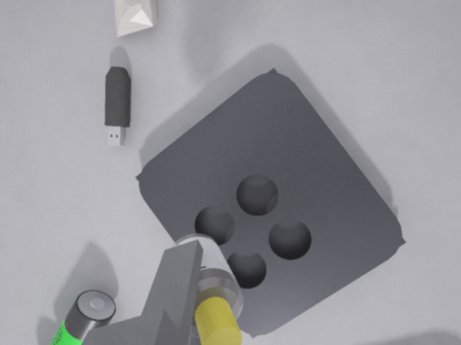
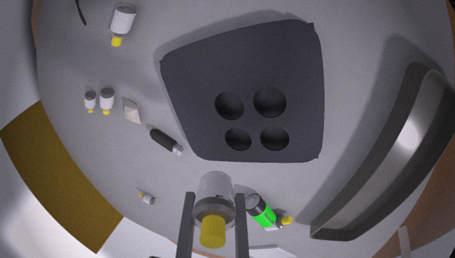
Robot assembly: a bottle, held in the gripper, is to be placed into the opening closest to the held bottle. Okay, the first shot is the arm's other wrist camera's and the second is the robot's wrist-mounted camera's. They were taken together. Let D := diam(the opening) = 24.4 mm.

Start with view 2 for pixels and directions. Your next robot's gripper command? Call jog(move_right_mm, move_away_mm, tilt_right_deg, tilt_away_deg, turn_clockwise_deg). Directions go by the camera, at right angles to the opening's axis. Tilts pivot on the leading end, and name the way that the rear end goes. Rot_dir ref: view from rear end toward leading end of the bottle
jog(0.1, 0.4, -12, 25, 0)
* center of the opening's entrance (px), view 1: (214, 226)
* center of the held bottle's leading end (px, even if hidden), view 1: (192, 255)
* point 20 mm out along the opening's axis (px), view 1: (207, 235)
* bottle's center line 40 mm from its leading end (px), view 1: (217, 327)
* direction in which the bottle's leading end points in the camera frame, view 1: [-0.30, -0.24, 0.92]
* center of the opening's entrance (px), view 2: (237, 140)
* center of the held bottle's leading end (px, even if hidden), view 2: (216, 183)
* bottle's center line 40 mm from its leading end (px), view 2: (213, 232)
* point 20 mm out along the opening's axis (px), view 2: (230, 155)
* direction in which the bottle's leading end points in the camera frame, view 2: [0.00, -0.26, 0.96]
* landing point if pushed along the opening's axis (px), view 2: (237, 139)
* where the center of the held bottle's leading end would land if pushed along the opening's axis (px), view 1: (215, 225)
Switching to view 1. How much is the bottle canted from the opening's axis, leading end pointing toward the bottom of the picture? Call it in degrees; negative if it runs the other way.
-11
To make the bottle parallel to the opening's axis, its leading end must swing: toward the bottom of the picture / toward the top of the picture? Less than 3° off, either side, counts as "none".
down
